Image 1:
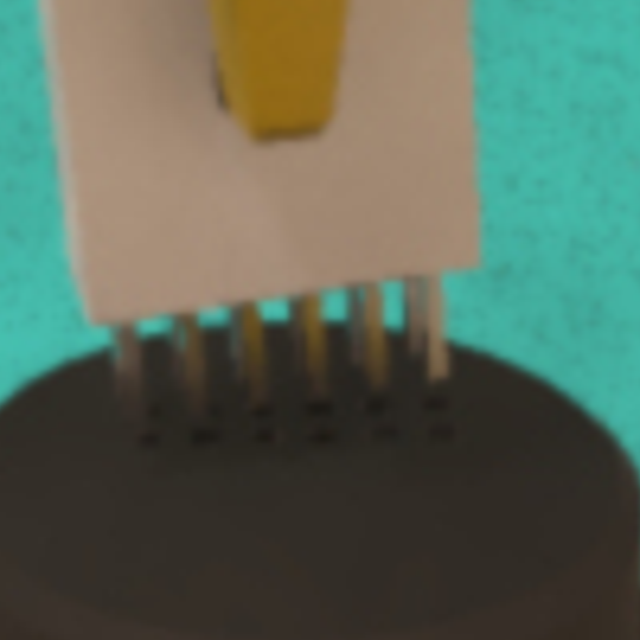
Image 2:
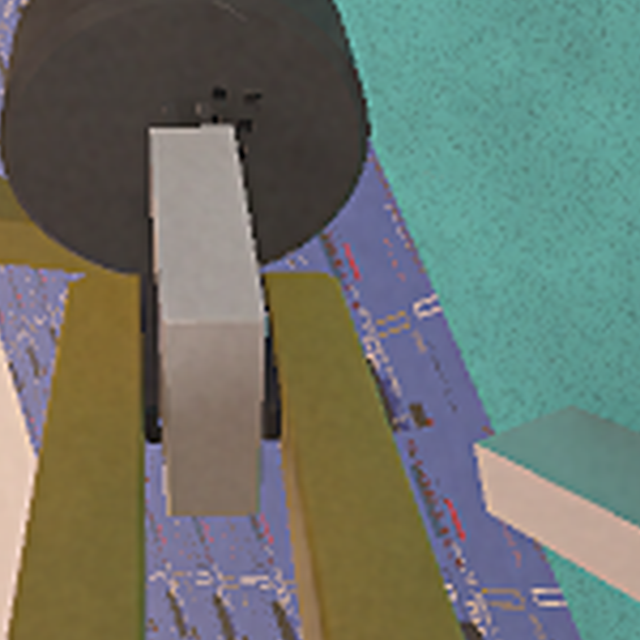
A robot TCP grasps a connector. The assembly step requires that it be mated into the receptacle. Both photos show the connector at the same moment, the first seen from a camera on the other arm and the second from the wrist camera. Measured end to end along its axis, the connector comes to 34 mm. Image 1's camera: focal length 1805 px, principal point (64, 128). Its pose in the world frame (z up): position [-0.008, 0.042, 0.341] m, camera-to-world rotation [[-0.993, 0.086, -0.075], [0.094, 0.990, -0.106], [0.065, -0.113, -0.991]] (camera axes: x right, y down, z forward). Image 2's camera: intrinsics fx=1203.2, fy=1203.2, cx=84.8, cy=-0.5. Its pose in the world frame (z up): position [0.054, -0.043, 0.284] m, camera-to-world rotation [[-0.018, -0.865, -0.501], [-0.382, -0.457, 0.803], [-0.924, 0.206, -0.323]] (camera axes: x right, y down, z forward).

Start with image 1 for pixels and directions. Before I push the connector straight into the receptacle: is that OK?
Not yet. Swing the connector's back end 3° right, pivoting on its tip. Twist it 11° clockwise, as seen from its back end. Shift the connector 1 mm right and 4 mm away from the camera. Then push it straight in.

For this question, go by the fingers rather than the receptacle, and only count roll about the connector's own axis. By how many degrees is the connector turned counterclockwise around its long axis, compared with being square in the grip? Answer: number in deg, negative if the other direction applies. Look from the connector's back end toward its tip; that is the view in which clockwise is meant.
0

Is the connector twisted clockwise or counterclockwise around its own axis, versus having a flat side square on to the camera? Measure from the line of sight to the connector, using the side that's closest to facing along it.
counterclockwise
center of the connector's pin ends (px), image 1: (280, 385)
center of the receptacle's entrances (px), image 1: (292, 420)
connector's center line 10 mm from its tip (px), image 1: (266, 225)
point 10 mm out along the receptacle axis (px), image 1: (289, 268)
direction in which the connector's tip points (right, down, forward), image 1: [0.11, 0.95, 0.30]
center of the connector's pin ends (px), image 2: (187, 176)
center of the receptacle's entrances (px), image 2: (219, 162)
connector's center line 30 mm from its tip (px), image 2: (209, 385)
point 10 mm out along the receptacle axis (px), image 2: (225, 222)
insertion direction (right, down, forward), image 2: [0.03, -0.50, 0.86]
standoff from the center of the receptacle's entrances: 4 mm
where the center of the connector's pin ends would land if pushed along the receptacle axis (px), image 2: (186, 151)
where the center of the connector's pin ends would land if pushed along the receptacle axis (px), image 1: (282, 451)
